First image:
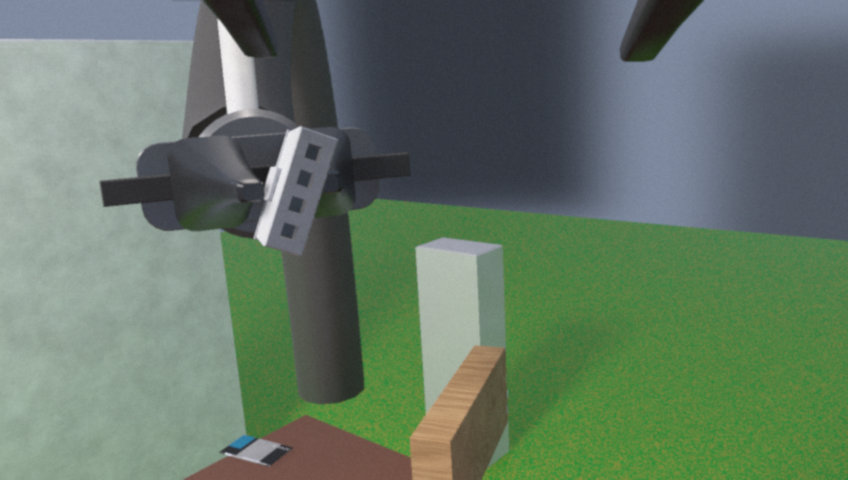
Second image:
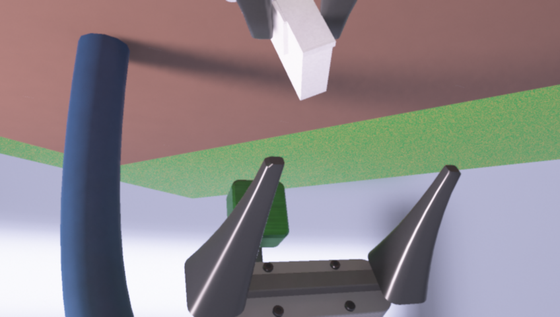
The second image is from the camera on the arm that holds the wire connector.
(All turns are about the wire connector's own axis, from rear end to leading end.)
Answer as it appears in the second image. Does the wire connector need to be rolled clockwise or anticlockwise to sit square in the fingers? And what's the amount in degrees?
Clockwise, 24°
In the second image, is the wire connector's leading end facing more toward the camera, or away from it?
Away
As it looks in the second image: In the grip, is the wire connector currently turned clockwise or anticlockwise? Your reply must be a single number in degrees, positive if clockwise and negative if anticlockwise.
-24
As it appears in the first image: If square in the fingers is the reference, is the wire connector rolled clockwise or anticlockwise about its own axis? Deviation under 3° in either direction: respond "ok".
Clockwise
